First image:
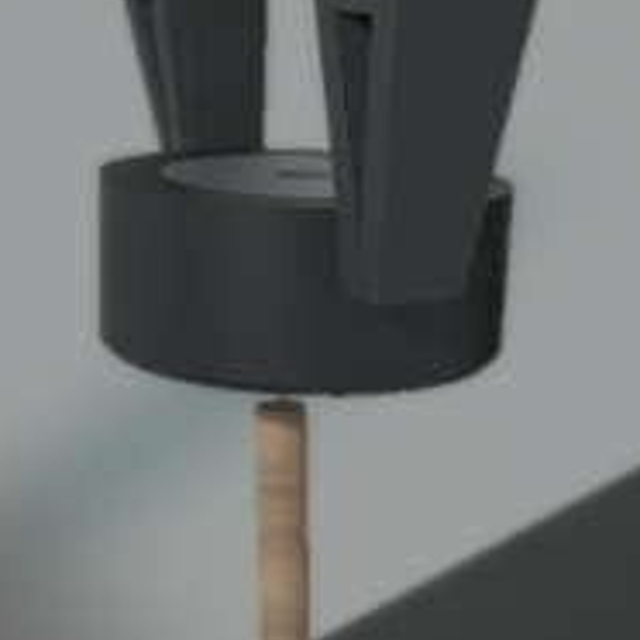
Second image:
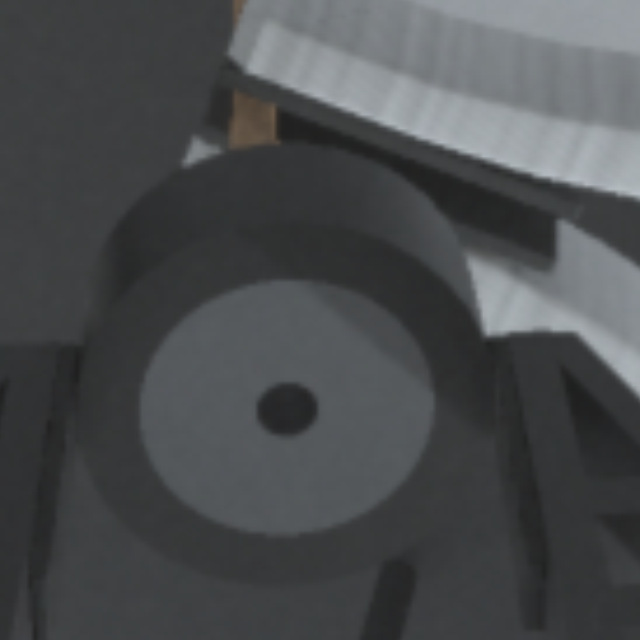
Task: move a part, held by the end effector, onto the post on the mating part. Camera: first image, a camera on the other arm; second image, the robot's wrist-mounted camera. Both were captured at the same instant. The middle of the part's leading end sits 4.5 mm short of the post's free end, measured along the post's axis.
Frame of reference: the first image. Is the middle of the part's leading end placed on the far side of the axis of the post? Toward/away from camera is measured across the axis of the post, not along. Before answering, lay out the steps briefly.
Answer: The first image: leading end at (299, 347), post at (280, 405)
The second image: leading end at (280, 312), post at (256, 287)
Let g be the gap along the axis, d the offset away from the first image's camera, and s the offset to the right in the first image
s ≈ 1.4 mm
In the first image it looks 4.0 mm out along the axis: 0.97 g + 0.26 d = 4.0
In the second image it looks 1.7 mm across the axis (right is positive): -0.94 d + 0.34 s = 1.7
Solving: g = 4.5 mm, d = -1.3 mm
So: No
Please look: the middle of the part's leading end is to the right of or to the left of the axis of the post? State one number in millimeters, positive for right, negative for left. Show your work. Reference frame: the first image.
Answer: Leading end at (299, 347), post at (280, 405)
Gap along the axis ≈ 4.5 mm
Pushed straight on, it lands at (300, 409)
Its miss has a component of 19.2 px right
Scale that way ≈ 14.06 px/mm
Offset = 19.2 / 14.06 = 1.4 mm
So: 1.4
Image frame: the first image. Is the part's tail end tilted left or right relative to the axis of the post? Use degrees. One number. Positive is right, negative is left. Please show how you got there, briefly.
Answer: Leading end at (299, 347)
10 mm back along its center line: (305, 203)
If it were straight, that would be at (297, 203)
The difference has a component of 7.9 px right
At about 14.67 px/mm, that's 7.9 / 14.67 = 0.5 mm
Its tail end leans asin(0.5 / 10) = 3° that way, so its leading end points left
So: 3
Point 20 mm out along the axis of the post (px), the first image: (275, 118)
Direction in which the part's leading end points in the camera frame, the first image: [-0.04, 0.95, 0.32]
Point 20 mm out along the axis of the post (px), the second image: (259, 464)
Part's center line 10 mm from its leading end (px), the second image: (286, 393)
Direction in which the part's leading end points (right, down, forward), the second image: [-0.07, -0.30, 0.95]
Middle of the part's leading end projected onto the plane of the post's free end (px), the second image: (279, 277)
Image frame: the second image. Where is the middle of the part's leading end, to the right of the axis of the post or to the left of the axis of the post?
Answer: Right
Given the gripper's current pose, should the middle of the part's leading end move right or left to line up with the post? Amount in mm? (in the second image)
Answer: Left, 1.7 mm
